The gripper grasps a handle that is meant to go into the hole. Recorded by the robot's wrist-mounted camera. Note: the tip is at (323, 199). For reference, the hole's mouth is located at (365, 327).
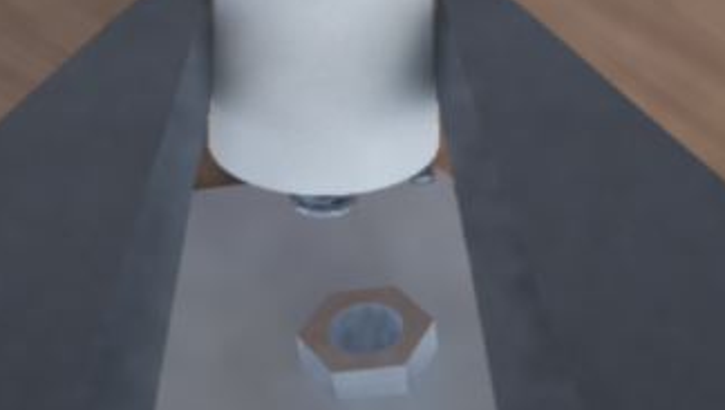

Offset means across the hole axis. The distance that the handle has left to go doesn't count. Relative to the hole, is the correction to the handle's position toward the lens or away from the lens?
Away from the lens
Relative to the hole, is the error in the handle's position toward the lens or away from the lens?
Toward the lens
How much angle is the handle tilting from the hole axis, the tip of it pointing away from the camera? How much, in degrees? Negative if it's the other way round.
-2.6
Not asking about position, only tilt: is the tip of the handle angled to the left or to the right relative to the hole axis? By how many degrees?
7.5 degrees left
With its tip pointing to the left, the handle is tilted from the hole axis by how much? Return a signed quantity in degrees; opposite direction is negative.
7.5
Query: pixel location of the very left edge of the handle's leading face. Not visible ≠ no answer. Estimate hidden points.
(290, 201)
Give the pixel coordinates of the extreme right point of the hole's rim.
(402, 321)
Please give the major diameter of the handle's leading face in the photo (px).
67
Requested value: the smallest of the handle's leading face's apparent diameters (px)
35
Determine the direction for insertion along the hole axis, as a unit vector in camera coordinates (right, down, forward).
[0.14, 0.90, 0.41]
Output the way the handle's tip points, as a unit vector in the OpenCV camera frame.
[0.01, 0.93, 0.37]
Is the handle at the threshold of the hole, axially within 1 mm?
No
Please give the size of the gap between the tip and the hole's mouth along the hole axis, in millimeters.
25.3
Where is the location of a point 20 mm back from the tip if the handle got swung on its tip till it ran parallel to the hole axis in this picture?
(304, 77)
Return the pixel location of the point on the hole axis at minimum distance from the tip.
(344, 189)
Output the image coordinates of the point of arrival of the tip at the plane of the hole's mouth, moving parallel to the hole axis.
(345, 338)
